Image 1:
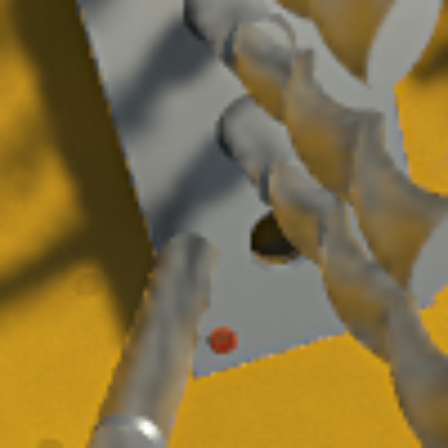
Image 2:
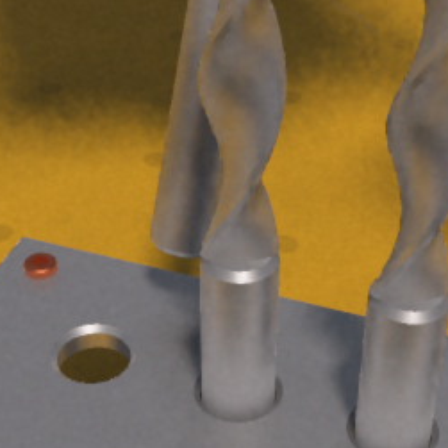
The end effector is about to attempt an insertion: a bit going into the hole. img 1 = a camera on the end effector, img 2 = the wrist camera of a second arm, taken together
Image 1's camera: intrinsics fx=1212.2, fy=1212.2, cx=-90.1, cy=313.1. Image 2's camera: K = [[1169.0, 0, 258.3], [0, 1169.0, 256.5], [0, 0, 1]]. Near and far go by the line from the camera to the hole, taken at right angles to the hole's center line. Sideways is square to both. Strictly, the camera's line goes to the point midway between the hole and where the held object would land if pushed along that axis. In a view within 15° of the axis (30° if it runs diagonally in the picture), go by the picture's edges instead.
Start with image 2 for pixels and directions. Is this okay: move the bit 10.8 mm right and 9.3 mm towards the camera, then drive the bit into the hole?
Not yet. That move goes the wrong way. Tilt the bit's back end 12° left and 17° towards the camera, pivoting on its leading end. Move the bit 10.8 mm left and 9.3 mm towards the camera. Then slide it straight in.
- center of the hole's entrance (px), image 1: [281, 240]
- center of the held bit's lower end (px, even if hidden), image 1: [190, 257]
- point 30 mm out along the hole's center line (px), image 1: [351, 349]
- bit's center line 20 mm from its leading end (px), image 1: [164, 335]
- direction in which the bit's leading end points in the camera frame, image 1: [0.34, -0.50, 0.80]
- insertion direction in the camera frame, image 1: [0.00, -0.48, 0.88]
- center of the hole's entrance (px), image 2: [93, 353]
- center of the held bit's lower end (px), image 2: [182, 247]
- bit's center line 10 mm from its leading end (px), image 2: [196, 165]
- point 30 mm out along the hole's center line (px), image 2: [72, 126]
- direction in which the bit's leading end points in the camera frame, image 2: [-0.19, 0.92, 0.34]
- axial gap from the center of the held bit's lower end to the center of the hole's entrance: 7.2 mm
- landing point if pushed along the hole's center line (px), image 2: [183, 294]
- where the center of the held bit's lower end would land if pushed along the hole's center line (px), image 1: [179, 235]
